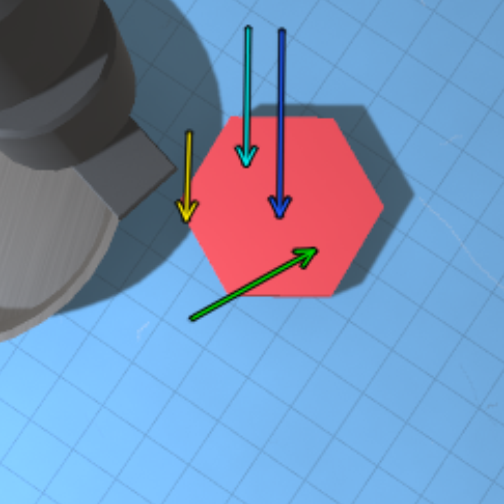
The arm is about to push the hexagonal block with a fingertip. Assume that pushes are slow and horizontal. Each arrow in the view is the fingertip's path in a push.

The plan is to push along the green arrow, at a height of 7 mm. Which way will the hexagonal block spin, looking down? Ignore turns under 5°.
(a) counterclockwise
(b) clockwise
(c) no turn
a
